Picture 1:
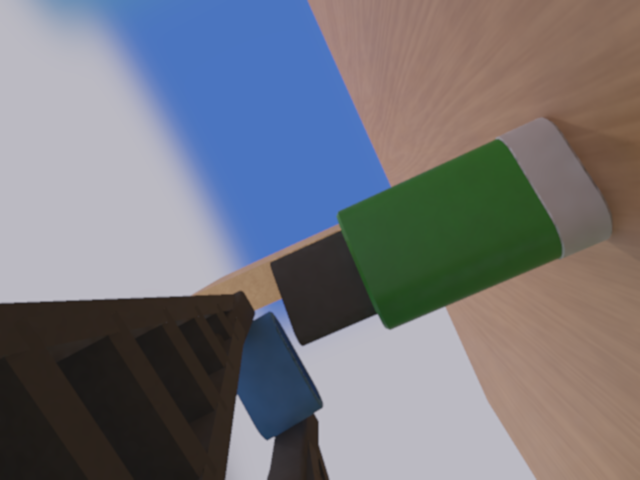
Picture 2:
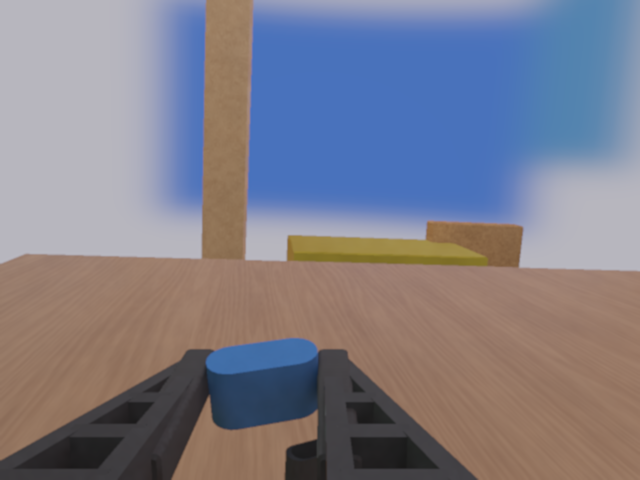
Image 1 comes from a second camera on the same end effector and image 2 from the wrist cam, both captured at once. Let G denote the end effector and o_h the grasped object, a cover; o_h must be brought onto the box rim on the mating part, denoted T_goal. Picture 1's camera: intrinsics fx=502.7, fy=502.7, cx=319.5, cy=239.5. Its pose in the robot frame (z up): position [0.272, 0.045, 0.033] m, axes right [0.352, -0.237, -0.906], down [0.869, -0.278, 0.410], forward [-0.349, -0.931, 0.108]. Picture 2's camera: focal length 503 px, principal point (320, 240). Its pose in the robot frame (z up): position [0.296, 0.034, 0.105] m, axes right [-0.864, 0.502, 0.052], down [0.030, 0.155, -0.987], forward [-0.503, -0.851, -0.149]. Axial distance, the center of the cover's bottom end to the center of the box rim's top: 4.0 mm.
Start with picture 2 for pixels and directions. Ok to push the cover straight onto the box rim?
No. Tilt the cover's rear end 4.3° right and 9.2° away from the camera, pivoting on its leading end. Twist it 16.2° counterclockwise, as seen from its rear end. Move the cover 11.8 mm right and 5.0 mm towards the camera. Then guide it straight on.
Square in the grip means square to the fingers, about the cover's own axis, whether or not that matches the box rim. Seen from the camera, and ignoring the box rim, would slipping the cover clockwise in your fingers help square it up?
Yes
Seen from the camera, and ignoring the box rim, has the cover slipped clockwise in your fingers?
No
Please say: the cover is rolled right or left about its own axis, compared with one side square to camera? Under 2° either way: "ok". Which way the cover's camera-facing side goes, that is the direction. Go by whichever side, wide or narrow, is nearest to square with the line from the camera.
Right
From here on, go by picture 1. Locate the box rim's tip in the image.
(286, 303)
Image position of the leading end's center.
(297, 357)
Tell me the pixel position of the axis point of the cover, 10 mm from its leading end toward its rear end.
(251, 384)
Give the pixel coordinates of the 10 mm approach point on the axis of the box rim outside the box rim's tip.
(236, 325)
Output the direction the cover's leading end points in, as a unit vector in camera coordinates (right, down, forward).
[0.87, -0.50, 0.04]
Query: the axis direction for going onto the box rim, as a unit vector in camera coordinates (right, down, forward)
[0.91, -0.41, -0.11]
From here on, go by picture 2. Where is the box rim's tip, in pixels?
(326, 444)
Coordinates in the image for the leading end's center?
(266, 409)
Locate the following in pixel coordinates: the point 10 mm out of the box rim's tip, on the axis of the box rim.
(329, 394)
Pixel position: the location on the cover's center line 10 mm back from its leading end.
(263, 364)
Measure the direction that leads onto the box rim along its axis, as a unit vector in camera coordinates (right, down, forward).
[-0.05, 0.99, 0.15]
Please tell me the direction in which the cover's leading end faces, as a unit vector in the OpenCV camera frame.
[0.02, 0.95, 0.31]
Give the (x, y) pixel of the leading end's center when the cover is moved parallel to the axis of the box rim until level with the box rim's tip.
(265, 428)
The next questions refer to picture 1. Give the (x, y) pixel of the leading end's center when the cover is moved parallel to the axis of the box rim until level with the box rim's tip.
(316, 349)
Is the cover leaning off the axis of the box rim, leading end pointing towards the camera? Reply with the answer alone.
No
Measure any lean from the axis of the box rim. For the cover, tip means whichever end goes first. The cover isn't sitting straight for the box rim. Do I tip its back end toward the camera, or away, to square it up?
Away
